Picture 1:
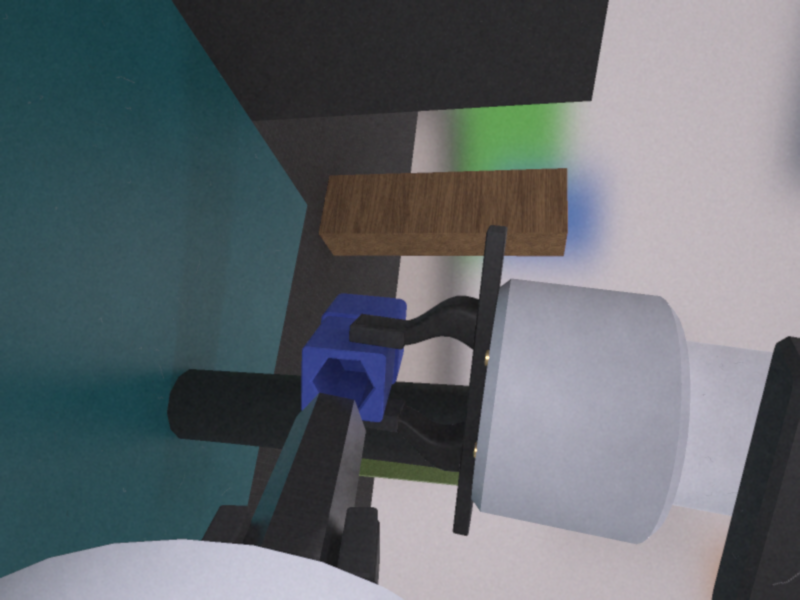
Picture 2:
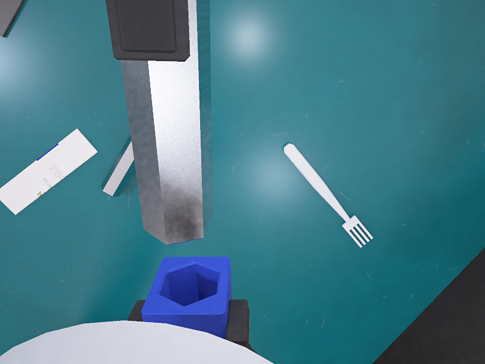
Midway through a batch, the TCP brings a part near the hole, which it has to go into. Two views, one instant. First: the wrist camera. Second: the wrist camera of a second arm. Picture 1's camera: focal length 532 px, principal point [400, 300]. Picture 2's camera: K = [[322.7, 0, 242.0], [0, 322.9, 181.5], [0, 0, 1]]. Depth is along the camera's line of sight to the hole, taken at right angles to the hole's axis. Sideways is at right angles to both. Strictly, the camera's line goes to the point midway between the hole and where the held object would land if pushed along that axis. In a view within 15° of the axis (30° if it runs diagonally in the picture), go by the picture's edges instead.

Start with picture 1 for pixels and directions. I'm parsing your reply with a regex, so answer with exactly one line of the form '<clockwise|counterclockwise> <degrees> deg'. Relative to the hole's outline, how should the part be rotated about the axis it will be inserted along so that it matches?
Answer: counterclockwise 9 deg
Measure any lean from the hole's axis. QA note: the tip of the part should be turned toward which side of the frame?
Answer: Right
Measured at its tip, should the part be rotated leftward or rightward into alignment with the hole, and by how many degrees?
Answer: Rightward, 4°
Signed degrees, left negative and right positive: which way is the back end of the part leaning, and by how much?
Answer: +4°
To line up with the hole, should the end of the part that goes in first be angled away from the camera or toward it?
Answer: toward
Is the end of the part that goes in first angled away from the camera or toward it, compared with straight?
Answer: away
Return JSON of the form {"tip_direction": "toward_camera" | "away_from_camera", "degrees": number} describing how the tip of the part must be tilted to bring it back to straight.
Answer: {"tip_direction": "toward_camera", "degrees": 5}
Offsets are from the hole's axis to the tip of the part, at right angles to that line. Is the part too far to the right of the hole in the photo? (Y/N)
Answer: Y
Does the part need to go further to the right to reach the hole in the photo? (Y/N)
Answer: N
